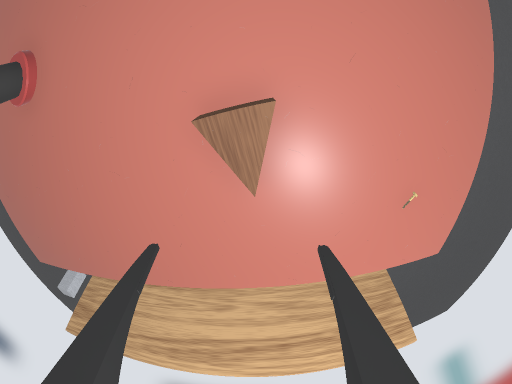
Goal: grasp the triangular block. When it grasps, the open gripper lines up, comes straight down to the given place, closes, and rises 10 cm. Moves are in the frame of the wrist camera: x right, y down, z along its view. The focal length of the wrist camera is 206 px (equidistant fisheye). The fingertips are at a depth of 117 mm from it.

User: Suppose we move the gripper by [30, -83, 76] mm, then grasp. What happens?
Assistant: A finger hits the triangular block on the way in.

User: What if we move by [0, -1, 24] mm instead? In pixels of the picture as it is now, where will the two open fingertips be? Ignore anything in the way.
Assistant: [172, 237] and [308, 237]

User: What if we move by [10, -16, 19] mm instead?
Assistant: [182, 218] and [324, 217]
